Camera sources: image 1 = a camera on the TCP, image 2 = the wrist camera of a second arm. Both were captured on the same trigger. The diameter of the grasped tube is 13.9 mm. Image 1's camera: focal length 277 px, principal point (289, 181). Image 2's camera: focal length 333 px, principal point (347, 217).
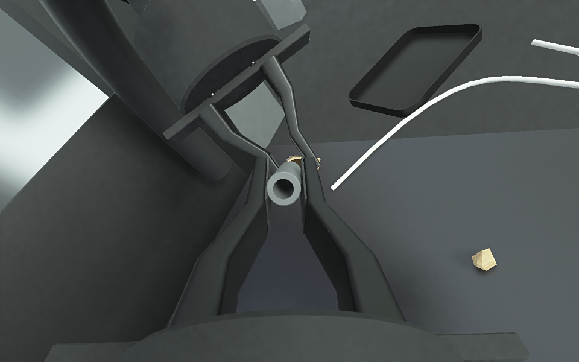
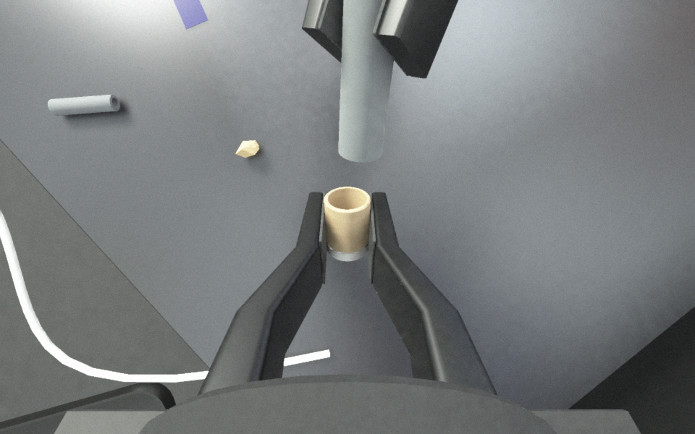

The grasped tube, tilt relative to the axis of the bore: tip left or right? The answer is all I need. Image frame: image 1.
Right
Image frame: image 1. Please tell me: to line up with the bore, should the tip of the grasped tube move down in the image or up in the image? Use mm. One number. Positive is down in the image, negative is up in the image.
+0.1
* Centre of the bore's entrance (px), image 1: (297, 169)
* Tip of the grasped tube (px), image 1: (289, 173)
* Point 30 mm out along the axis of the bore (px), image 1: (299, 175)
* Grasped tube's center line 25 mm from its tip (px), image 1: (287, 179)
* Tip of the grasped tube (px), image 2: (360, 151)
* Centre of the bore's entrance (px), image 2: (347, 198)
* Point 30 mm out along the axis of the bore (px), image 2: (346, 116)
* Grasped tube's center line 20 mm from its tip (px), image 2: (365, 87)
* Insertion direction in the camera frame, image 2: [0.01, 0.81, 0.59]
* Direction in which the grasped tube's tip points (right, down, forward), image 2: [-0.05, 0.78, 0.62]
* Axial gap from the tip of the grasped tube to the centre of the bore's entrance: 19.7 mm
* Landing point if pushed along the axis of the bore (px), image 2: (359, 203)
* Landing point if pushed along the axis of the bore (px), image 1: (289, 169)
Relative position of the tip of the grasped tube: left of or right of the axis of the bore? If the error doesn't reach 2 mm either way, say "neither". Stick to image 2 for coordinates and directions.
Right
